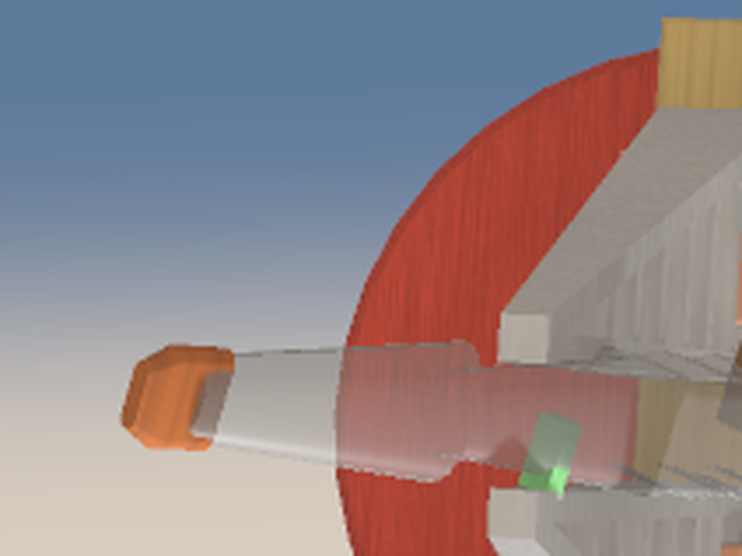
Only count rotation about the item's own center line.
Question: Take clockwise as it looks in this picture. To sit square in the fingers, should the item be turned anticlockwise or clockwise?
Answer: Anticlockwise

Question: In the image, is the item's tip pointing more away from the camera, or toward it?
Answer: Toward

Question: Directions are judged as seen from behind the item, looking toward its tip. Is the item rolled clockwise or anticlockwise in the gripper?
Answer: Anticlockwise

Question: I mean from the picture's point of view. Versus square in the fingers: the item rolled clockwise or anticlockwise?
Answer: Clockwise

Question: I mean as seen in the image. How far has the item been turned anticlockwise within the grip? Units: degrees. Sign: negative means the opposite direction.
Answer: -18
